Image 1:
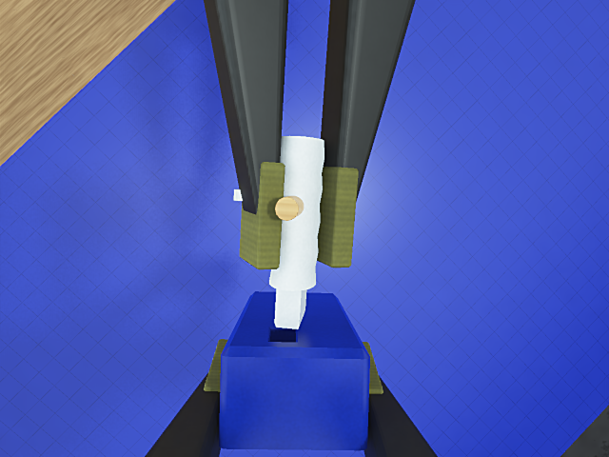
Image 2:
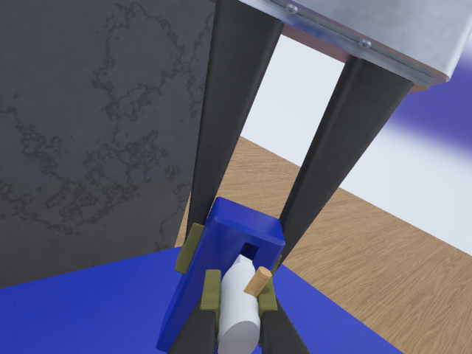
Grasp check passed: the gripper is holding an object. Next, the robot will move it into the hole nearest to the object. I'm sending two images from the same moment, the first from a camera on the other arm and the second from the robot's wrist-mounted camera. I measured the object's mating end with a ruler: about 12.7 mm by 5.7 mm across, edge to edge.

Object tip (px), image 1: (290, 320)
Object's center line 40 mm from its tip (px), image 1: (300, 155)
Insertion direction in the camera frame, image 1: [-0.03, 1.00, 0.03]
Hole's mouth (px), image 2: (245, 258)
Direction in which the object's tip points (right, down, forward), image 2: [-0.01, -0.26, 0.97]
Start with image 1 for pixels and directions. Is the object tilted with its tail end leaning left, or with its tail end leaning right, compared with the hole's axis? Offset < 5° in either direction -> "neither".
neither
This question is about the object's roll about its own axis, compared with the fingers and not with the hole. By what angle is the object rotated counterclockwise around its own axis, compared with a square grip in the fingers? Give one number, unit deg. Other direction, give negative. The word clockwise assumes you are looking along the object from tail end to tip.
-30.0
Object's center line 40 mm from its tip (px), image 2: (238, 334)
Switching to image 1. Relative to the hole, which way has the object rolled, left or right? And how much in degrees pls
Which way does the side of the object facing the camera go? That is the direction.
Left, 8.0°
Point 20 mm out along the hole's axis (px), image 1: (285, 248)
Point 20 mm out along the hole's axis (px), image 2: (247, 289)
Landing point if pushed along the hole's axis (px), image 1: (290, 329)
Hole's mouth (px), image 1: (282, 334)
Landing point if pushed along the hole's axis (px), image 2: (237, 265)
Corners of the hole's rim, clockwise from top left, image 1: (270, 327), (295, 327), (296, 341), (268, 341)
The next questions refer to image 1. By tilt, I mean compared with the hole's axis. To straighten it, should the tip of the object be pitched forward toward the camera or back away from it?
The tip should be pitched forward toward the camera.
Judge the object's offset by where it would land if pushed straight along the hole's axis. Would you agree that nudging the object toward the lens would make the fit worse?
No
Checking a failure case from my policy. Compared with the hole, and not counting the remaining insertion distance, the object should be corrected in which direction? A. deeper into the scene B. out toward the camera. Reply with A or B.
B
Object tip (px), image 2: (237, 268)
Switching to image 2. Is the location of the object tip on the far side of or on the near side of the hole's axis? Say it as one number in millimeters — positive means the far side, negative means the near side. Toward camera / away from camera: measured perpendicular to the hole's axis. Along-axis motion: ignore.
3.2
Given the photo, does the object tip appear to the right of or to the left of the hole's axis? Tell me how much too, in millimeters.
Left, 3.4 mm
